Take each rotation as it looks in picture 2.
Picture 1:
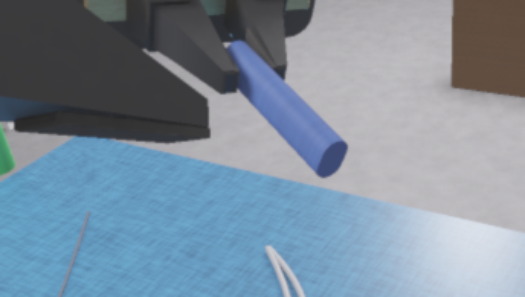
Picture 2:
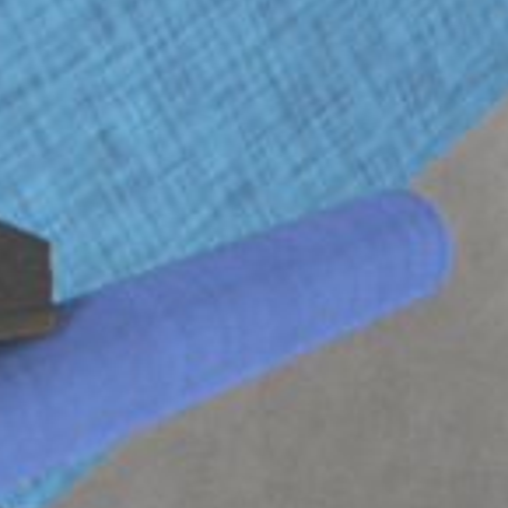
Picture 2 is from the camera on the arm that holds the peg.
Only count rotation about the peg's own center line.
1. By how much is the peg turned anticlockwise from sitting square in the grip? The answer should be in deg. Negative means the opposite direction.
+13
